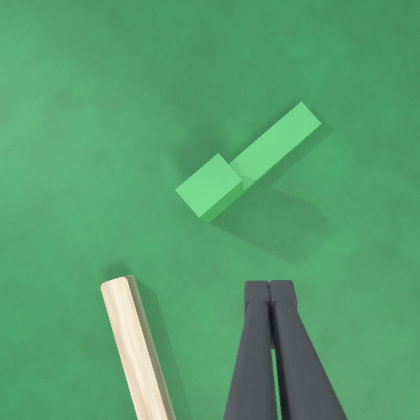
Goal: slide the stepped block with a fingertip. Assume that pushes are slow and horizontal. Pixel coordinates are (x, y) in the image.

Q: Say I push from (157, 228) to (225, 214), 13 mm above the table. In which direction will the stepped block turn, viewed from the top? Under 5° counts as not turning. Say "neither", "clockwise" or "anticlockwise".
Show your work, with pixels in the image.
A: In the image, it goes mostly right.
The center of mass is at (229, 179).
The push's line passes below the center of mass.
Pushing right, below the center of mass, turns it counterclockwise.
Answer: anticlockwise
